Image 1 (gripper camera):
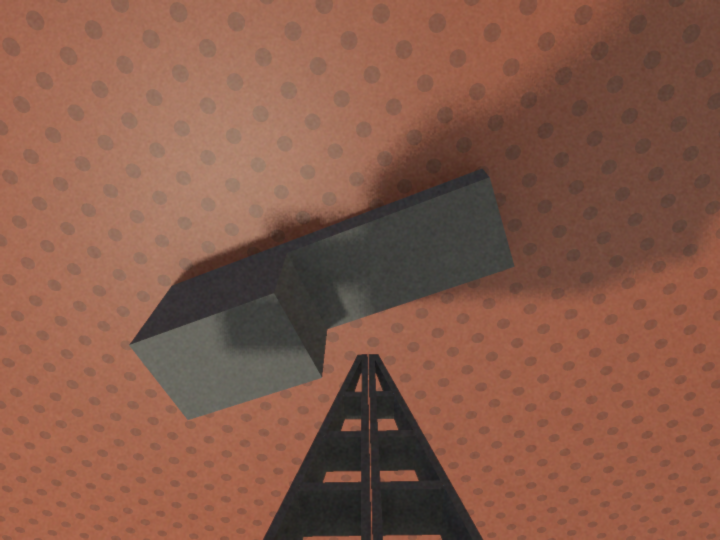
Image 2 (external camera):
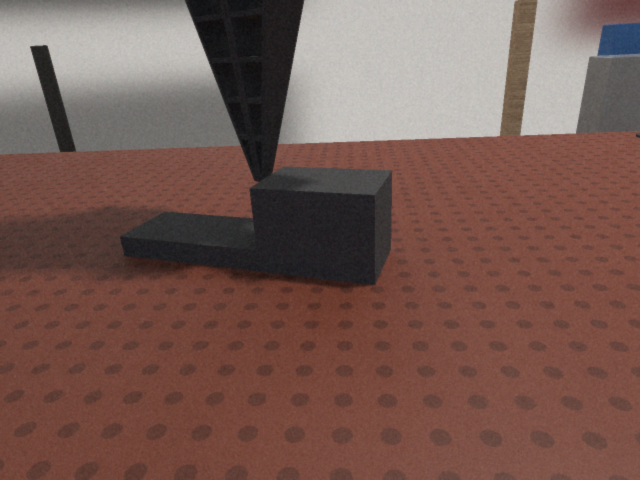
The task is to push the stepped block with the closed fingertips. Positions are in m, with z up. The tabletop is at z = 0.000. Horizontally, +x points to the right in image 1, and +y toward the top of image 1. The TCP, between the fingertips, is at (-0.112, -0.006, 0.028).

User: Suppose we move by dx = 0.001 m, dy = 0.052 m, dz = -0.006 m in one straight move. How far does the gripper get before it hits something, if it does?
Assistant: All the way

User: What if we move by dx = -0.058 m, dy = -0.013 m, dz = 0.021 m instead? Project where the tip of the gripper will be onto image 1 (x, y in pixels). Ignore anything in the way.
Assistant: (179, 435)

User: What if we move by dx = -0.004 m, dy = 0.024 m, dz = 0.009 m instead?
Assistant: (354, 312)

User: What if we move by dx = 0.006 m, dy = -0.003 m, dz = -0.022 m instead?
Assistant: (384, 329)

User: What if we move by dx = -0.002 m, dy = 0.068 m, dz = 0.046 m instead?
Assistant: (366, 225)

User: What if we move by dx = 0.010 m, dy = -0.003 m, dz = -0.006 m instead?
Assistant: (396, 356)

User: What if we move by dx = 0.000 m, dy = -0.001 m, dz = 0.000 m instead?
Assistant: (368, 361)
